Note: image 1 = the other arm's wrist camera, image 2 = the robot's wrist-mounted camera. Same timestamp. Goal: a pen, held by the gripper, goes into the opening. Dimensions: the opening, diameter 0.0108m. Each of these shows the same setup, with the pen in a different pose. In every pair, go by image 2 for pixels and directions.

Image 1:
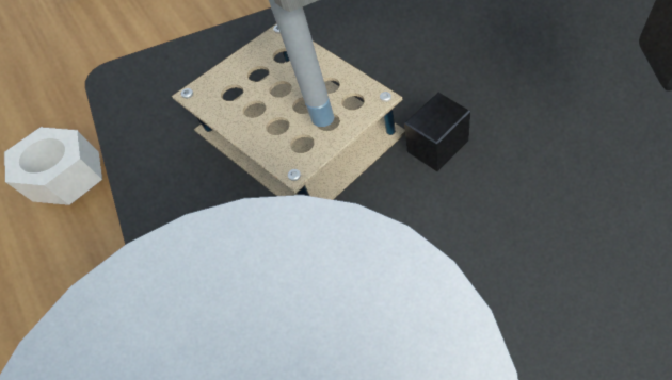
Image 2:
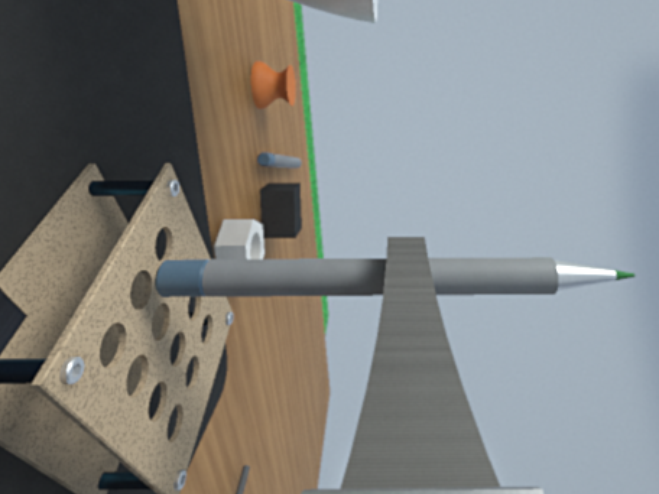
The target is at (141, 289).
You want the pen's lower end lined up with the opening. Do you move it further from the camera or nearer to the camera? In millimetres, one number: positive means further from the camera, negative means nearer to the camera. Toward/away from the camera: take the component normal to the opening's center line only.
-0.7
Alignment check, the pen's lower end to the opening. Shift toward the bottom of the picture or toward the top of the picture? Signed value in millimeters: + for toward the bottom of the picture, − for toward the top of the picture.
3.0
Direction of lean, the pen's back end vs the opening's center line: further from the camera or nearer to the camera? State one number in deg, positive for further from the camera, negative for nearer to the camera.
0
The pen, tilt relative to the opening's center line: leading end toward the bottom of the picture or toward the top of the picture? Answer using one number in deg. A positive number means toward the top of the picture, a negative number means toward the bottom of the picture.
0

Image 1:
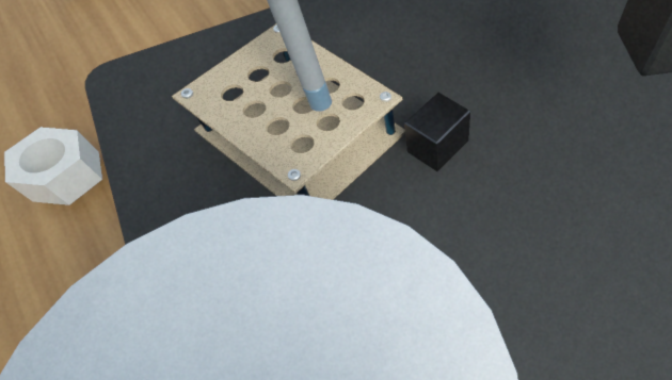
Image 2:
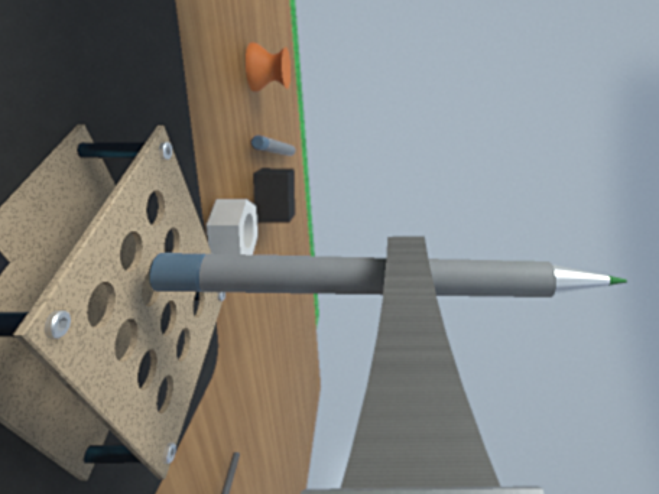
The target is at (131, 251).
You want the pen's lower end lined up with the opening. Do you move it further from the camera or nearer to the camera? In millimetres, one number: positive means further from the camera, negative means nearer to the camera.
-2.6
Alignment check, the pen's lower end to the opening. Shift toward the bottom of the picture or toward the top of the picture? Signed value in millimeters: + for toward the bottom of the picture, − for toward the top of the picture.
-5.4
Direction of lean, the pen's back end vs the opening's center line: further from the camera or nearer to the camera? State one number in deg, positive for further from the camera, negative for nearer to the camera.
3
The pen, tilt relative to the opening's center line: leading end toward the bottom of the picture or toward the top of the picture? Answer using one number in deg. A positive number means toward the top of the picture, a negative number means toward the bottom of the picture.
1
